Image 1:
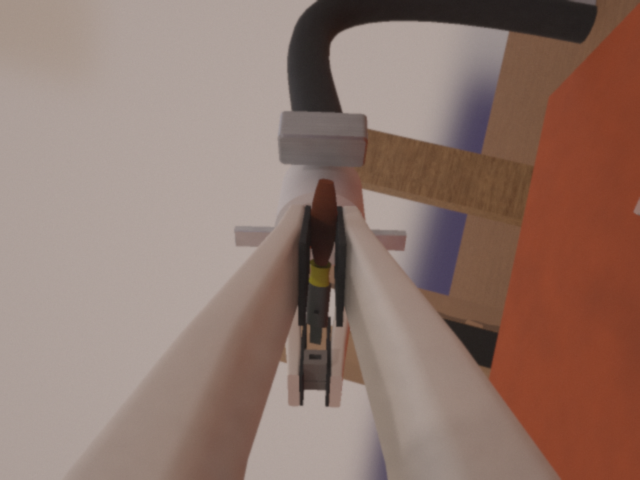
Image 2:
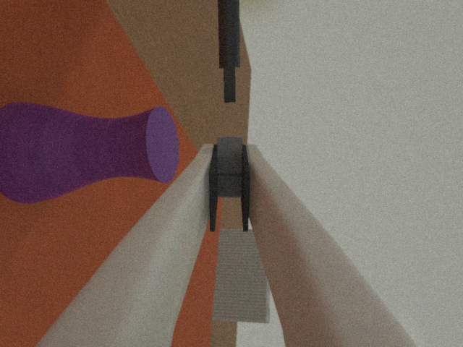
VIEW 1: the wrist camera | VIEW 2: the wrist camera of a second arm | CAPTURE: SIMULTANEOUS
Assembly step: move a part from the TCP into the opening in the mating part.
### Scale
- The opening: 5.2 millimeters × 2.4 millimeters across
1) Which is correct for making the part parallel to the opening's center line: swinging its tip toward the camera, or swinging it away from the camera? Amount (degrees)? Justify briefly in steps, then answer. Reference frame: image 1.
Tip at [315, 342]
50 mm back along its center line: [320, 261]
If it were straight, that would be at [316, 257]
The difference has a component of 4.1 px toward the camera
At about 2.36 px/mm, that's 4.1 / 2.36 = 1.7 mm
Its rear end leans asin(1.7 / 50) = 2° that way, so its tip points away from the camera
So: toward, 2°
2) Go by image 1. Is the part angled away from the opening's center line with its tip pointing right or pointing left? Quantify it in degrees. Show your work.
Tip at [315, 342]
50 mm back along its center line: [320, 261]
If it were straight, that would be at [316, 257]
The difference has a component of 4.3 px right
At about 3.17 px/mm, that's 4.3 / 3.17 = 1.4 mm
Its rear end leans asin(1.4 / 50) = 2° that way, so its tip points left
So: left, 2°
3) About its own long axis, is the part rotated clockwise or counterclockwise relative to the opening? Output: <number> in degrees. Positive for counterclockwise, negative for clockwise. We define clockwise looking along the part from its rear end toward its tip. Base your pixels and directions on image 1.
-11
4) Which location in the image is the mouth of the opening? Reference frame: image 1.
[315, 356]
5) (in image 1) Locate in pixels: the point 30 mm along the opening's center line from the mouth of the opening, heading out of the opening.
[316, 315]
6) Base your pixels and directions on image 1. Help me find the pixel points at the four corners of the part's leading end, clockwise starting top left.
[310, 338], [321, 341], [320, 345], [309, 342]
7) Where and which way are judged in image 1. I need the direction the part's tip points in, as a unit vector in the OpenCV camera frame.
[-0.04, 0.67, 0.74]
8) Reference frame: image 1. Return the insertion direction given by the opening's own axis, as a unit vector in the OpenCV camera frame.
[-0.01, 0.70, 0.72]
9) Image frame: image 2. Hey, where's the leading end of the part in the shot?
[230, 102]
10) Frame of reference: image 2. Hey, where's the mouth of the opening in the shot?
[229, 136]
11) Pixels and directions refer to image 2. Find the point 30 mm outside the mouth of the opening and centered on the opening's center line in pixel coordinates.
[230, 57]
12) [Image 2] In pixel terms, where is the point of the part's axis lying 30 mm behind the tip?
[228, 21]
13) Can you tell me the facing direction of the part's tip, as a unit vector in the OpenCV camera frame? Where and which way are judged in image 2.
[0.02, 0.99, 0.14]
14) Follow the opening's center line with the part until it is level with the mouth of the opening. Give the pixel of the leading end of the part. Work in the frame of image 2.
[230, 136]
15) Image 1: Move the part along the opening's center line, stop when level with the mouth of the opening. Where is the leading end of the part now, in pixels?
[315, 359]
